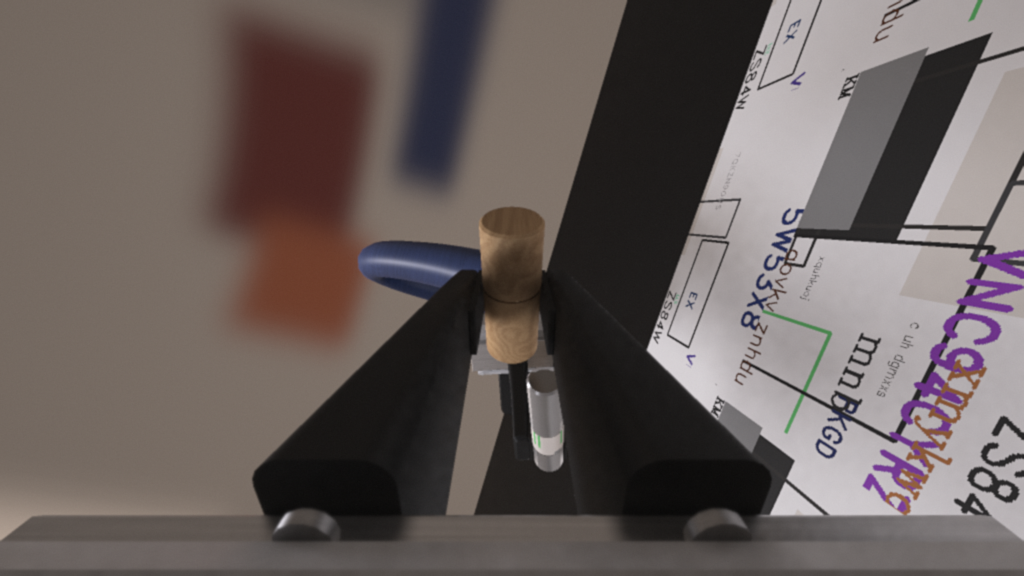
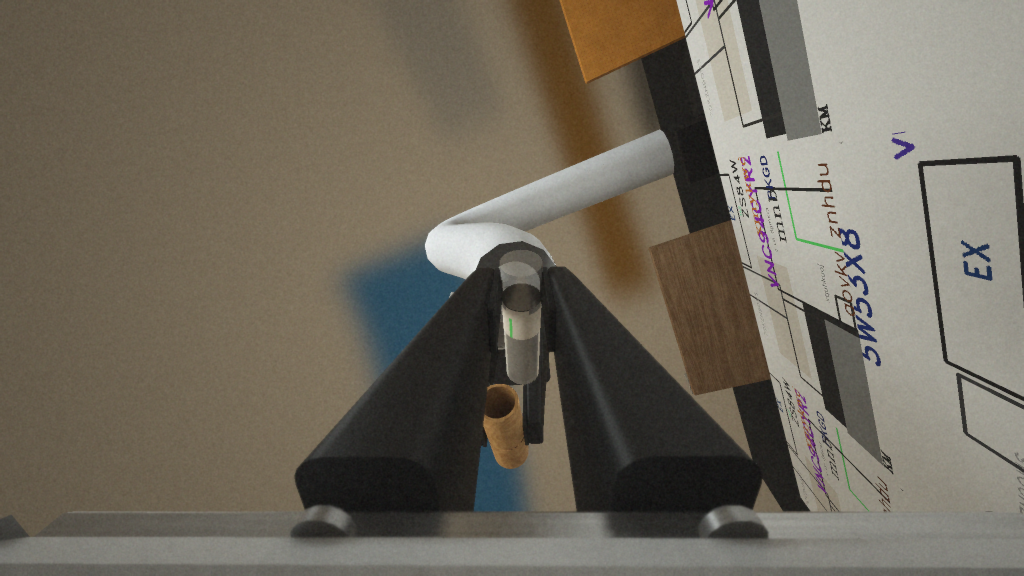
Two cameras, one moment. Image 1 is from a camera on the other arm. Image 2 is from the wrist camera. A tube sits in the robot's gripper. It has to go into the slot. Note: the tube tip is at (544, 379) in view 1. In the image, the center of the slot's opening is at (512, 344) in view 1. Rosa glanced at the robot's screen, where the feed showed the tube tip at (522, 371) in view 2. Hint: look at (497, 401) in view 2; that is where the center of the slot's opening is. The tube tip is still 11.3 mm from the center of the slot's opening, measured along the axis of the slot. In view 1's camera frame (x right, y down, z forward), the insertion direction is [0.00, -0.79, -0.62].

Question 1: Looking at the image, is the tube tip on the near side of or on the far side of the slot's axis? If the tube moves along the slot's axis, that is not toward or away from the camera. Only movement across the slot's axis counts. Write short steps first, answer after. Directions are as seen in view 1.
Tip at (544, 379), slot at (512, 344)
Gap along the axis ≈ 11.3 mm
Pushed straight in, it lands at (546, 359)
Its miss has a component of 12.9 px to the near side
Scale that way ≈ 2.08 px/mm
Offset = 12.9 / 2.08 = 6.2 mm
So: near side
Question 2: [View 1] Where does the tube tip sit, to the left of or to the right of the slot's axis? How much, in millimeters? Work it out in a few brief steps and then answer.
Tip at (544, 379), slot at (512, 344)
Gap along the axis ≈ 11.3 mm
Pushed straight in, it lands at (546, 359)
Its miss has a component of 35.2 px right
Scale that way ≈ 2.75 px/mm
Offset = 35.2 / 2.75 = 12.8 mm
So: 12.8 mm right
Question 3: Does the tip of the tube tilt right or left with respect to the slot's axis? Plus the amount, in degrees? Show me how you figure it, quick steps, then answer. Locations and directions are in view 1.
Tip at (544, 379)
50 mm back along its center line: (548, 446)
If it were straight, that would be at (538, 446)
The difference has a component of 9.6 px right
At about 2.17 px/mm, that's 9.6 / 2.17 = 4.4 mm
Its tail end leans asin(4.4 / 50) = 5° that way, so its tip points left
So: 5 degrees left
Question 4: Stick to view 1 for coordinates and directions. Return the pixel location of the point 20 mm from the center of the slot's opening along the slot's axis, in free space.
(512, 378)
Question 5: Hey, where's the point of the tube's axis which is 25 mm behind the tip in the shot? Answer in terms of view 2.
(522, 334)
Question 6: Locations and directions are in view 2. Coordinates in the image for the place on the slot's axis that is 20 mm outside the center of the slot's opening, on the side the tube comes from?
(490, 376)
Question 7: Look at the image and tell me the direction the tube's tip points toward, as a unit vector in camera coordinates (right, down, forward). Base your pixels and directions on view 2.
[0.03, 0.74, 0.67]
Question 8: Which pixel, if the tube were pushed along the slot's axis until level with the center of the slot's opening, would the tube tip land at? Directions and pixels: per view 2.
(525, 386)
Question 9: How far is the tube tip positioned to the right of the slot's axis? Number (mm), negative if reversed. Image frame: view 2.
13.5
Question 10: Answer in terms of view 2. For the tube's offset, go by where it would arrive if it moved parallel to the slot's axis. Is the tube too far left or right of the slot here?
right
